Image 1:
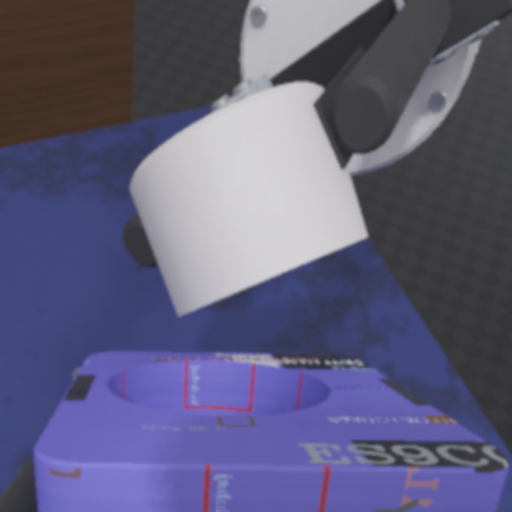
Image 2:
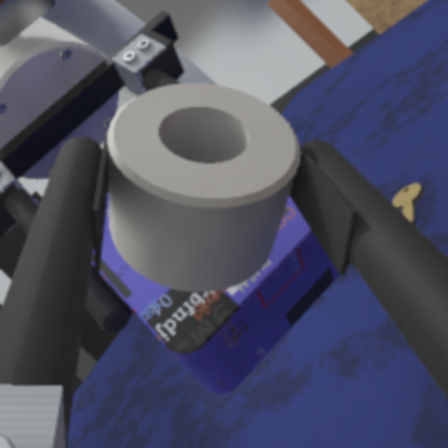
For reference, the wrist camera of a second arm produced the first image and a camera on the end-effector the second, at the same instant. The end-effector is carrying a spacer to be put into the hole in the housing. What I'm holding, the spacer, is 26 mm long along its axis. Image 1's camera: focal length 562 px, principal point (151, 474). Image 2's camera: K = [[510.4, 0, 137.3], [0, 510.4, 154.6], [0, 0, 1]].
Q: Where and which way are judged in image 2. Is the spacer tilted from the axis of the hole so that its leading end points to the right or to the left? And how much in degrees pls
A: left, 24.4°
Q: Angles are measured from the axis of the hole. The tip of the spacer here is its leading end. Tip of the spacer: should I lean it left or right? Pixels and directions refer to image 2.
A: Right.
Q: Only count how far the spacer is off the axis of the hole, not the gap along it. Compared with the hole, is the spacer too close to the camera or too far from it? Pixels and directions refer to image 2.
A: Too close
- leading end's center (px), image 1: (268, 279)
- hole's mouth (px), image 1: (216, 383)
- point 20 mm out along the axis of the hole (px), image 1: (223, 268)
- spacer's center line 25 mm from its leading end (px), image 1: (223, 148)
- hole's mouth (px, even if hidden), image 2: (202, 200)
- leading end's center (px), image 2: (191, 221)
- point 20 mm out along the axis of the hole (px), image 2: (179, 156)
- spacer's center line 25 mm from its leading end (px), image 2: (202, 138)
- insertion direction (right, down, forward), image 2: [0.38, 0.61, 0.70]
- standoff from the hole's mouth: 1.7 cm
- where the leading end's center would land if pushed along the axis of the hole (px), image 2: (212, 256)
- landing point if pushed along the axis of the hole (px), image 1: (260, 366)
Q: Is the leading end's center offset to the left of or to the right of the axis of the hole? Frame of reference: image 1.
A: right
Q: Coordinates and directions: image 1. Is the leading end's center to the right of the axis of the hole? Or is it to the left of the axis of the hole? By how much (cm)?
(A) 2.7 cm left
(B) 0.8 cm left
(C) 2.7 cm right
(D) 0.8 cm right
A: D
